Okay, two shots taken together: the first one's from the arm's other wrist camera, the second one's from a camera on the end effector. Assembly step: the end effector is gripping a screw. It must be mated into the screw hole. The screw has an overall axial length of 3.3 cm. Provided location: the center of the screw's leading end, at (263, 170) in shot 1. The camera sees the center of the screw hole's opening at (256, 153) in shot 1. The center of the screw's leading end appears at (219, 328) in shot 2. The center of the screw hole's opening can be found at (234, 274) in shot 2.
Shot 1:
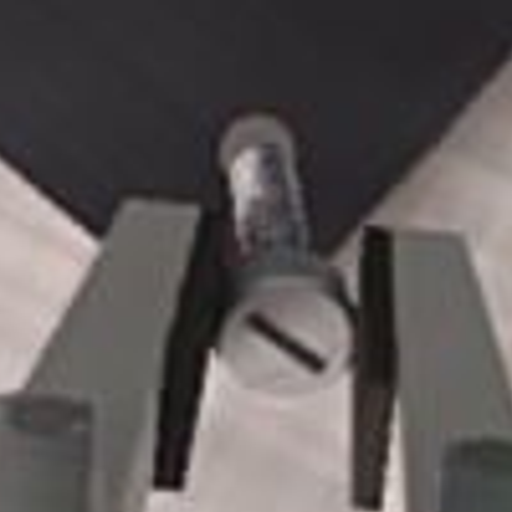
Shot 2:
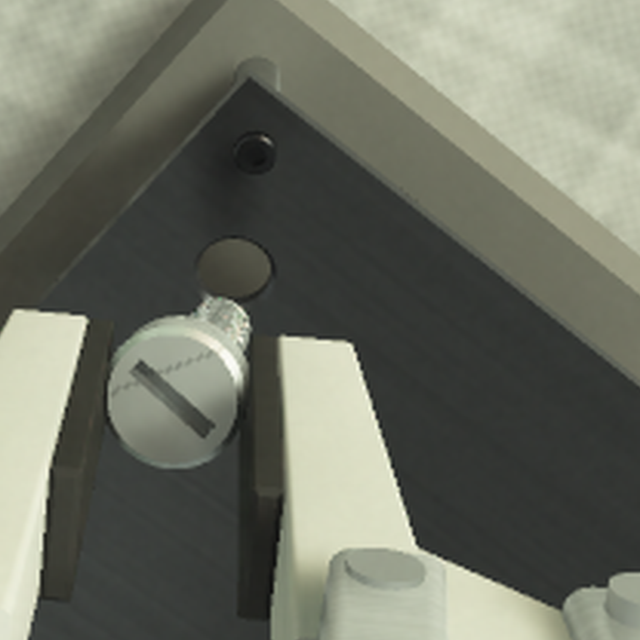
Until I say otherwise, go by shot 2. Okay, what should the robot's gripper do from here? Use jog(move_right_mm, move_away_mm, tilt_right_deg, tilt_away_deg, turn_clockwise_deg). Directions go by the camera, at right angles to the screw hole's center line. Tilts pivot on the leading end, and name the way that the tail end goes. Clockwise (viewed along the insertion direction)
jog(1.2, 0.4, 6, 19, 0)
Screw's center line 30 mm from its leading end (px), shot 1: (284, 326)
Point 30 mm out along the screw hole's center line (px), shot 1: (242, 184)
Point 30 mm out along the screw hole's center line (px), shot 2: (228, 432)
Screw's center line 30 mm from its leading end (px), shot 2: (176, 392)
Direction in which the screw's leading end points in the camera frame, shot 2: [0.10, -0.11, 0.99]
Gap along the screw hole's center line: 12.3 mm
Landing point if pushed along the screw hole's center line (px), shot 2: (222, 269)
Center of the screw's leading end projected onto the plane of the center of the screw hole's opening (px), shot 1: (268, 158)
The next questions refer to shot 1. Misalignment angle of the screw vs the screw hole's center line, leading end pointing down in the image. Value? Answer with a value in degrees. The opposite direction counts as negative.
-19
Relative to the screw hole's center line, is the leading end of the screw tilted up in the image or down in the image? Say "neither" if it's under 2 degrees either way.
Up
